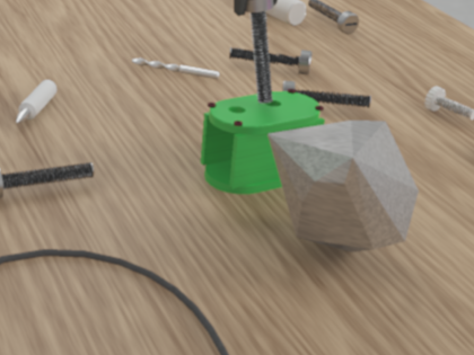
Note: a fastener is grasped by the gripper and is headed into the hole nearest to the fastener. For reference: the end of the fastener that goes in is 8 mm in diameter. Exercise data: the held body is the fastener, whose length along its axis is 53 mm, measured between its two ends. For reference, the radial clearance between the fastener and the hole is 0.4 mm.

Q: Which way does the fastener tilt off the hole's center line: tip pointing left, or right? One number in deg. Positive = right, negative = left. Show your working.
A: Tip at [265, 101]
30 mm back along its center line: [260, 41]
If it were straight, that would be at [271, 42]
The difference has a component of 11.6 px left
At about 2.07 px/mm, that's 11.6 / 2.07 = 5.6 mm
Its rear end leans asin(5.6 / 30) = 11° that way, so its tip points right
Answer: +11
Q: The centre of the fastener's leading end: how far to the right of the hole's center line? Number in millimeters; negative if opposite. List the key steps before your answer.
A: Tip at [265, 101], hole at [272, 103]
Gap along the axis ≈ 2.4 mm
Pushed straight in, it lands at [264, 105]
Its miss has a component of 7.8 px left
Scale that way ≈ 1.99 px/mm
Offset = 7.8 / 1.99 = 3.9 mm
Answer: -3.9
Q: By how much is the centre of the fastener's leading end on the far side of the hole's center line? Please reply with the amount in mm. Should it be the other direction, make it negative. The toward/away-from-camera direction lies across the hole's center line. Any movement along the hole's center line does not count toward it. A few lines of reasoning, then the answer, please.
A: Tip at [265, 101], hole at [272, 103]
Gap along the axis ≈ 2.4 mm
Pushed straight in, it lands at [264, 105]
Its miss has a component of 3.5 px to the near side
Scale that way ≈ 0.76 px/mm
Offset = 3.5 / 0.76 = 4.6 mm
Answer: -4.6
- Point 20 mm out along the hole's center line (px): [277, 64]
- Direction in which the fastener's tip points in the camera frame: [0.11, 0.85, 0.52]
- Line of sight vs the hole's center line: 68 degrees
